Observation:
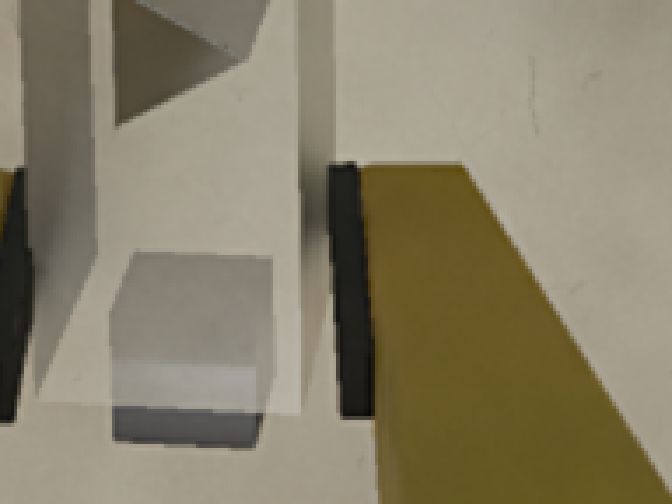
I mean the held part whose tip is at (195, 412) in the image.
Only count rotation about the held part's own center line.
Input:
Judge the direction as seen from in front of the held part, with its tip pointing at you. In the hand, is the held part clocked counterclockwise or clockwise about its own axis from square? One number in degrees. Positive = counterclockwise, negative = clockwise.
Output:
8
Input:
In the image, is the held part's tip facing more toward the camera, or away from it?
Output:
Away
